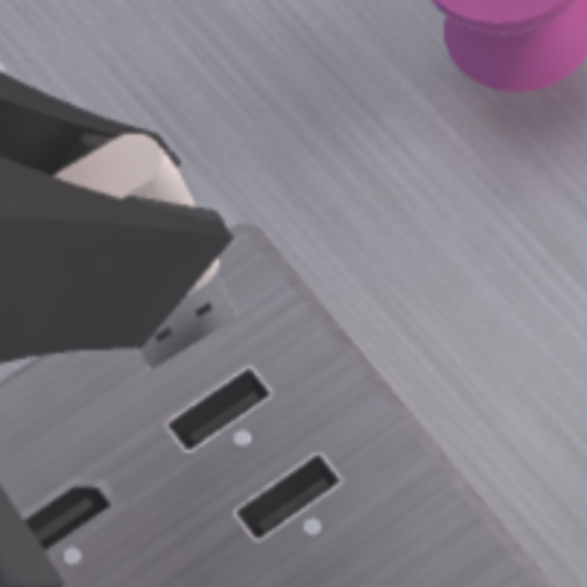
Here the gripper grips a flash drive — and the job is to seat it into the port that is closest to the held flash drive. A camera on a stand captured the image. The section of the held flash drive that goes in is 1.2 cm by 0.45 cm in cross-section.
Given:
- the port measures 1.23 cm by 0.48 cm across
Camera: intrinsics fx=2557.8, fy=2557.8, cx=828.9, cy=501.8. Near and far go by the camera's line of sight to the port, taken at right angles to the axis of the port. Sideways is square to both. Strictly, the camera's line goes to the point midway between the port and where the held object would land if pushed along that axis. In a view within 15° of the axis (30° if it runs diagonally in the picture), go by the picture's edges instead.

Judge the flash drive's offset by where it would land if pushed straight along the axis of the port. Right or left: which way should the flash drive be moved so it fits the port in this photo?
left
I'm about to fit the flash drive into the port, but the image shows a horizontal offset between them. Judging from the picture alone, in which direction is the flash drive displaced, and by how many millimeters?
Right, 0.8 mm.
